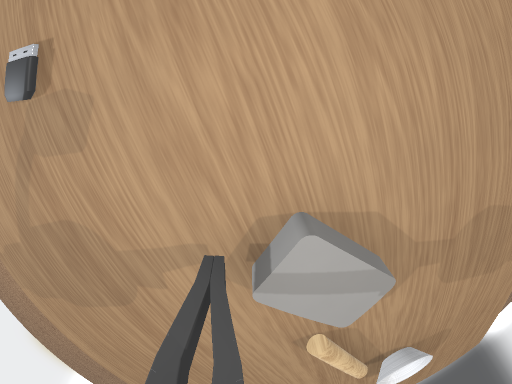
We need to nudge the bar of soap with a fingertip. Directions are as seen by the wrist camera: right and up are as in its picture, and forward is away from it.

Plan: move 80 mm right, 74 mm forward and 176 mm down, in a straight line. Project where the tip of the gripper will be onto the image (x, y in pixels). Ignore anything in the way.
(302, 377)

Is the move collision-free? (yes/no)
yes

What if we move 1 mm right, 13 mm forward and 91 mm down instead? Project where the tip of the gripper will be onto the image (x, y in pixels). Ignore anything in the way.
(226, 363)
